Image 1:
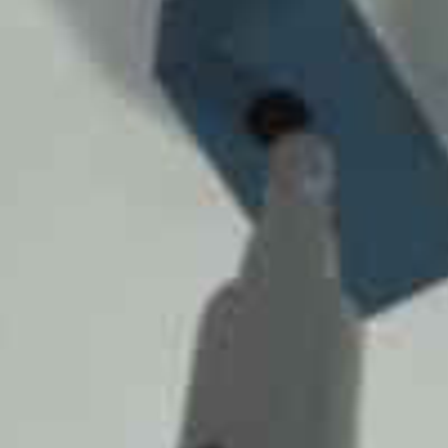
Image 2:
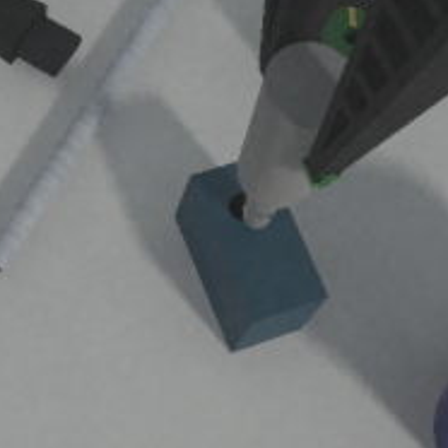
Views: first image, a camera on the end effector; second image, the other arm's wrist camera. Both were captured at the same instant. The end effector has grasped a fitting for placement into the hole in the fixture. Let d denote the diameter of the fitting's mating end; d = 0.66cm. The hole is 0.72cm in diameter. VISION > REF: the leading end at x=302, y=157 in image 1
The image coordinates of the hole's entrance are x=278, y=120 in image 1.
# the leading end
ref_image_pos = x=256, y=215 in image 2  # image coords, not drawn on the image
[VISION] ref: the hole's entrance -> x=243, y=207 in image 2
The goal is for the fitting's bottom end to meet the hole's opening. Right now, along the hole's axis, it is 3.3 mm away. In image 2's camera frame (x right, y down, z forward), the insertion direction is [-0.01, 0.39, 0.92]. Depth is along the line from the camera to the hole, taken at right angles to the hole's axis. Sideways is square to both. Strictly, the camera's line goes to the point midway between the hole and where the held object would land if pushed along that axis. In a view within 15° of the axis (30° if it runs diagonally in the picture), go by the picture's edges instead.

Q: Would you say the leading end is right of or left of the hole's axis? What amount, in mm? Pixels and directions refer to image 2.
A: Right, 3.3 mm

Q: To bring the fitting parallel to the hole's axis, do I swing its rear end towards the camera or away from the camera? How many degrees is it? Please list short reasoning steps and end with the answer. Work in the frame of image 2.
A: Leading end at x=256, y=215
50 mm back along its center line: x=290, y=135
If it were straight, that would be at x=316, y=104
The difference has a component of 37.3 px towards the camera
At about 4.52 px/mm, that's 37.3 / 4.52 = 8.3 mm
Its rear end leans asin(8.3 / 50) = 10° that way, so its leading end points away from the camera
Answer: Away, 10 deg

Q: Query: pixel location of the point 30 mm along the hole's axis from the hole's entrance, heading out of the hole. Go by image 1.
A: x=281, y=249

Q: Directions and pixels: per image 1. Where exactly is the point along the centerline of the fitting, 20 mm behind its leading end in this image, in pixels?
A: x=289, y=269

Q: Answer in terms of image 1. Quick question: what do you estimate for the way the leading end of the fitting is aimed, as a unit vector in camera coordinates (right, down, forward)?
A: [0.08, -0.54, 0.84]

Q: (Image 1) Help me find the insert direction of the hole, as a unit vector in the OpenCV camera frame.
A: [0.00, -0.41, 0.91]

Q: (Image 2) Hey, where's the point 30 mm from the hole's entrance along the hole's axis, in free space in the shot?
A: x=275, y=146

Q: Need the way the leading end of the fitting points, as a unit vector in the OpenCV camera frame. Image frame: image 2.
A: [0.11, 0.28, 0.96]

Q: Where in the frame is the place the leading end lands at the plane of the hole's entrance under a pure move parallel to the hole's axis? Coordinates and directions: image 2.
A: x=253, y=220

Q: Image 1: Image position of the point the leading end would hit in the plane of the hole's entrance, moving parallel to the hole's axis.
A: x=302, y=144
